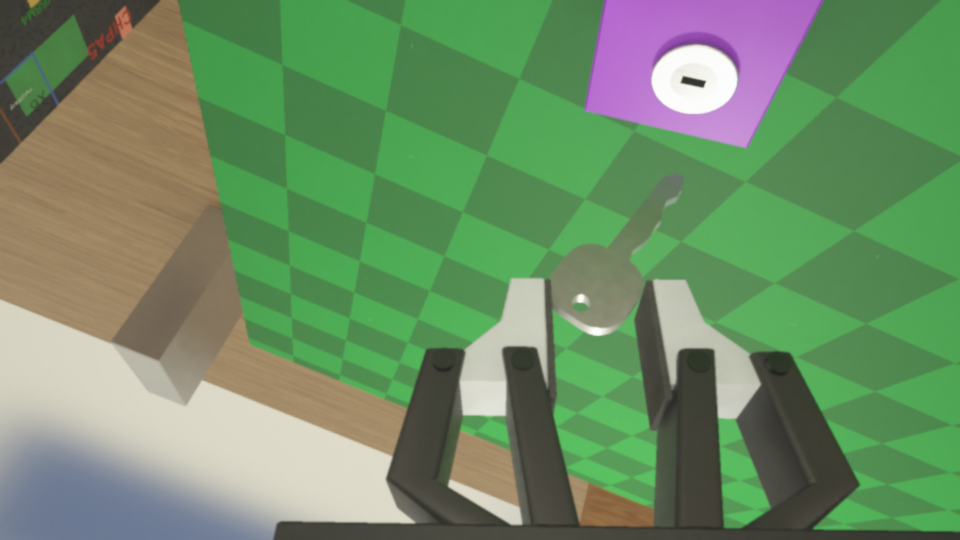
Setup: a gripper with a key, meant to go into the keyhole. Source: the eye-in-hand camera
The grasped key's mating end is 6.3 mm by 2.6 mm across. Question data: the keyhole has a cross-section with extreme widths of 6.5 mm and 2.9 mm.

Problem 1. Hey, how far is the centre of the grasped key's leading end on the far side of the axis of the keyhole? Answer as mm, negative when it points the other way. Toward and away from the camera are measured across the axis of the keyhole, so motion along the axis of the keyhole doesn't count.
+1.3
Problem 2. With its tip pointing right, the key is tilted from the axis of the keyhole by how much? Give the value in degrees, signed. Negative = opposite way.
+21
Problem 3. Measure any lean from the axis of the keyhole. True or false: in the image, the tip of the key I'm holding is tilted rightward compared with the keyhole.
True
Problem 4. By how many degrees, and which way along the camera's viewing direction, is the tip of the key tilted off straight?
4° toward the camera
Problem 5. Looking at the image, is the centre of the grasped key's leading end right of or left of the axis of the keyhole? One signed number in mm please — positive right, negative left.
+1.6
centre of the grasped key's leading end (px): [679, 178]
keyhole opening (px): [693, 81]
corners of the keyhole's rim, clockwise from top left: [682, 75], [707, 80], [703, 88], [679, 83]
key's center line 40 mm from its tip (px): [585, 299]
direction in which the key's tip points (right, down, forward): [0.62, -0.72, 0.33]
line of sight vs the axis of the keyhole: 39°
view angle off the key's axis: 54°
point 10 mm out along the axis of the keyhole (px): [687, 107]
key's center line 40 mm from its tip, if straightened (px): [650, 318]
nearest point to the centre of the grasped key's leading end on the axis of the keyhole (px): [673, 173]
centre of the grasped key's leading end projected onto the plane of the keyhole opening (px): [698, 86]
